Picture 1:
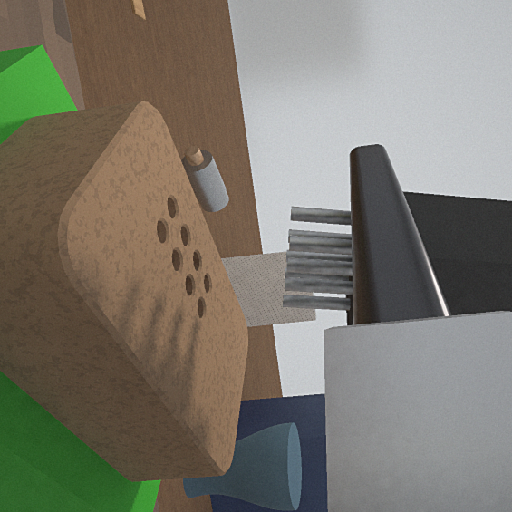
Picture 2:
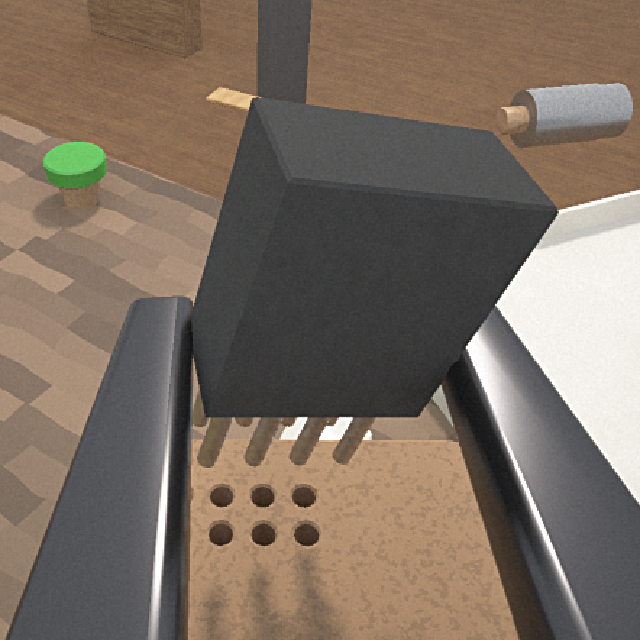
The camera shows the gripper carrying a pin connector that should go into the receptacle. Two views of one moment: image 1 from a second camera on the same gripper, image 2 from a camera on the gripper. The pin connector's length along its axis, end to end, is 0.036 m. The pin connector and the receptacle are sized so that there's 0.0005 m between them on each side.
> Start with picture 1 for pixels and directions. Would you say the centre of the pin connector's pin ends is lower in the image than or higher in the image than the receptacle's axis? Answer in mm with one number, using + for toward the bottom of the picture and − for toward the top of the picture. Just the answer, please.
1
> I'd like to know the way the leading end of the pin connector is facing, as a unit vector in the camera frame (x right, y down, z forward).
[-0.99, -0.07, -0.11]
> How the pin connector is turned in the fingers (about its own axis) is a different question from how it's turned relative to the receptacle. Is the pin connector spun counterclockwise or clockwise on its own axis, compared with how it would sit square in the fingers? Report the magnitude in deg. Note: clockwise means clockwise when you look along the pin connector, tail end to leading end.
Counterclockwise, 10°
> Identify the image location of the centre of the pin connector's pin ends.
(286,260)
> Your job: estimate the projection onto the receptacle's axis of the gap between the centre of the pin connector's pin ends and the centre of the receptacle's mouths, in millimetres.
14 mm
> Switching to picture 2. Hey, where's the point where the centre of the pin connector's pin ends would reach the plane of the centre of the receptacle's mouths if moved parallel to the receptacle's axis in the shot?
(267,505)
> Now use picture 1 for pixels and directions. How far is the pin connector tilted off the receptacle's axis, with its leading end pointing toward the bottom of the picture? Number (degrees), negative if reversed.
-10
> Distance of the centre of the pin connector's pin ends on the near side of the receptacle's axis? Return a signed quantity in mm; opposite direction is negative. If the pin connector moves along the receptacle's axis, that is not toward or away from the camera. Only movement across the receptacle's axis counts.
-3
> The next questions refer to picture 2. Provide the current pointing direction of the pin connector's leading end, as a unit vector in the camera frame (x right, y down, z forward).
[-0.24, 0.71, 0.67]
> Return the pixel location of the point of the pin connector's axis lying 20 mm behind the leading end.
(332,305)
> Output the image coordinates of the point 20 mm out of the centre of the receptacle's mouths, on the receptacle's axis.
(241,410)
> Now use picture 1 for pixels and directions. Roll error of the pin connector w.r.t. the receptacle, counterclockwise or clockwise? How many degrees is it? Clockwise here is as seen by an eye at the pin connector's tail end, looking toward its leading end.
Counterclockwise, 12°
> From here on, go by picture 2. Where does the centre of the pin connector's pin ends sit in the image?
(270,438)
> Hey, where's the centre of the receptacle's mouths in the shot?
(242,514)
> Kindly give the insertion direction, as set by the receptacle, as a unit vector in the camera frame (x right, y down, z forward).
[0.02, 0.72, 0.70]
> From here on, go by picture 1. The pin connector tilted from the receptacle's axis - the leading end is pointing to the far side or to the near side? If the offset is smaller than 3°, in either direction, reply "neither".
Near side
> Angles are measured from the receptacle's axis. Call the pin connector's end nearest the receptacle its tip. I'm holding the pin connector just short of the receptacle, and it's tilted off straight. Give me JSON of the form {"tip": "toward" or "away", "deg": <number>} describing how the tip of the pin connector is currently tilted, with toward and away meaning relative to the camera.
{"tip": "toward", "deg": 11}
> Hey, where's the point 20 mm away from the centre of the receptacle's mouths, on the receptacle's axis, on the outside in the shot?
(326,245)
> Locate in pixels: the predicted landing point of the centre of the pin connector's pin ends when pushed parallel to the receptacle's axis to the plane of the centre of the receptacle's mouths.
(197,269)
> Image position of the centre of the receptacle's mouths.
(188,260)
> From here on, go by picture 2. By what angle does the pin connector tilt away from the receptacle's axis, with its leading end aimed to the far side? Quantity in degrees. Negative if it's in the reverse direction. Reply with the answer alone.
-1
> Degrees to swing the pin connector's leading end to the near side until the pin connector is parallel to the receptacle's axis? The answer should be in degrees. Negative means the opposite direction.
-1
